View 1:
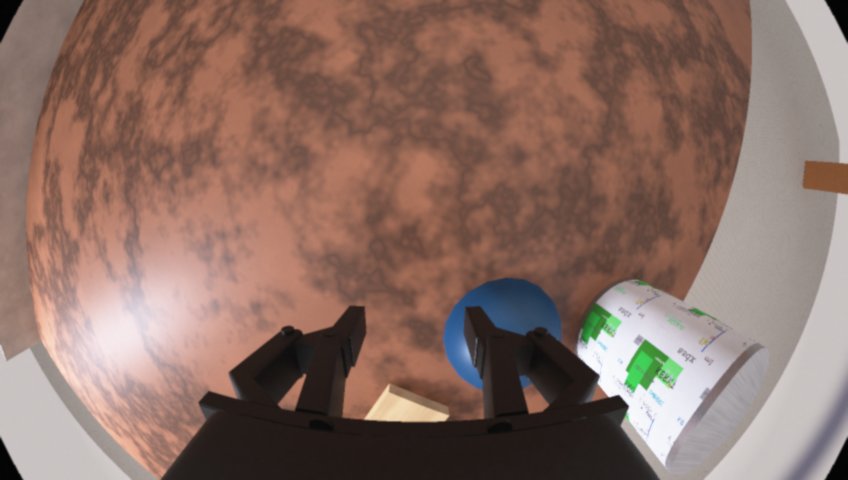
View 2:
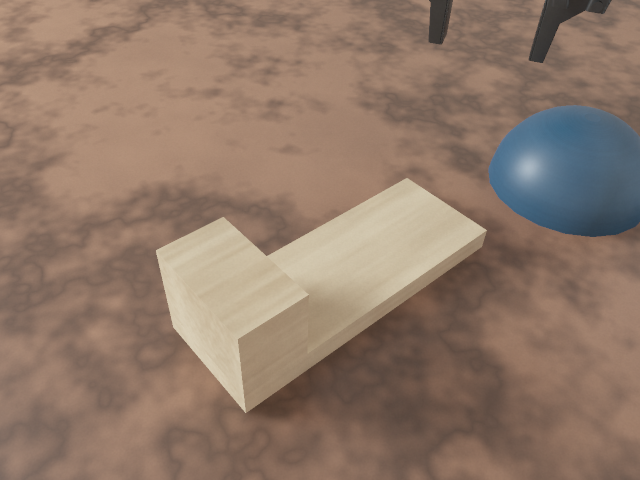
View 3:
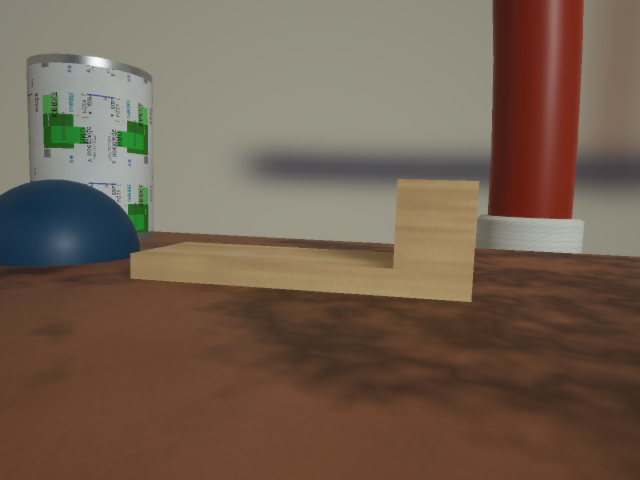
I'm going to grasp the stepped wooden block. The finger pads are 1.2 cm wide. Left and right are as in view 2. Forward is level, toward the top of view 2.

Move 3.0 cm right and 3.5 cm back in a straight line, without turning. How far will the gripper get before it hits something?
All the way
